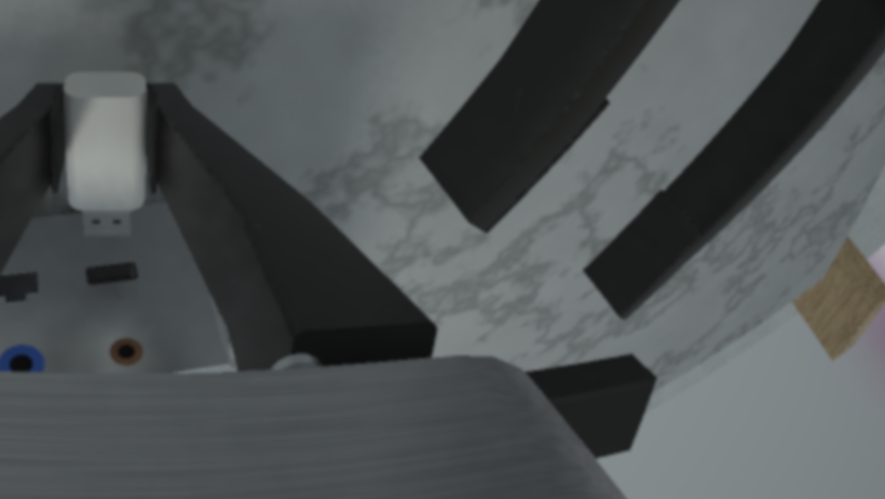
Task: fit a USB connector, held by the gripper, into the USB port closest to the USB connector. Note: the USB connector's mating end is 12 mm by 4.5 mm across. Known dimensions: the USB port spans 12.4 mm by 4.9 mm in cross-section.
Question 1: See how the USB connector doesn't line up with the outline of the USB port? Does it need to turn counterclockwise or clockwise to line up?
counterclockwise
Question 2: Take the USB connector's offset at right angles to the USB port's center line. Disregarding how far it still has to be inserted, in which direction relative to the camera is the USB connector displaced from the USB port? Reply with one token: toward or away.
away
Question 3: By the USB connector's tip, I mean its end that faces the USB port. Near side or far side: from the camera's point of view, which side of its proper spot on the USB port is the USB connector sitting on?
Far side
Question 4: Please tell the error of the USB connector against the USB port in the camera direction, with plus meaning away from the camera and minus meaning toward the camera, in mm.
+3.8 mm
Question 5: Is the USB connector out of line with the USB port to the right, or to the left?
left
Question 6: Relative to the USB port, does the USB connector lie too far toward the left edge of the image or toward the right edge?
It lies too far toward the left edge.
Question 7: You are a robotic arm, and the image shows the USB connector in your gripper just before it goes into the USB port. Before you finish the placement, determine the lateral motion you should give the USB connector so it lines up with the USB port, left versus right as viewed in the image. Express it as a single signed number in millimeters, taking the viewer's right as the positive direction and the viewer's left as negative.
+0.8 mm
